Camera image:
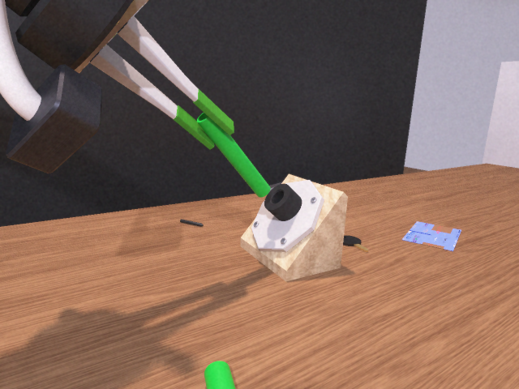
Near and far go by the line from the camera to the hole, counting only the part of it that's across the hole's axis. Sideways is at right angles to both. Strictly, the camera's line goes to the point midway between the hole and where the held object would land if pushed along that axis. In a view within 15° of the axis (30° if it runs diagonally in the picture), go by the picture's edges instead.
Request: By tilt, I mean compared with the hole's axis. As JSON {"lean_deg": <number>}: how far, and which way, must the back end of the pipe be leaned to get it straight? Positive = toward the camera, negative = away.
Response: {"lean_deg": -4}

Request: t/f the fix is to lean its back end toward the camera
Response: false

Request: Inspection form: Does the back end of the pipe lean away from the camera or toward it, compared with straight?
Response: The back end leans 4° toward the camera.

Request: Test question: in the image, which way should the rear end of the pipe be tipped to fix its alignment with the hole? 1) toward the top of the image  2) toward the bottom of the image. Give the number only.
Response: 2

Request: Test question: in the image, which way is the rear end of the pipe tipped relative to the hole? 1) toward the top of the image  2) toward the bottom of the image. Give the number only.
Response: 1

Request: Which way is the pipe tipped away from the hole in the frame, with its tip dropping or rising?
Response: dropping

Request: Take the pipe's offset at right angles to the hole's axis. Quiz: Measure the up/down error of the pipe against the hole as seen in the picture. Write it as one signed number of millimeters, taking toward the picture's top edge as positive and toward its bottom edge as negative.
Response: -4.9 mm

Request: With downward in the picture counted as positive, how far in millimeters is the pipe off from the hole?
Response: +4.9 mm
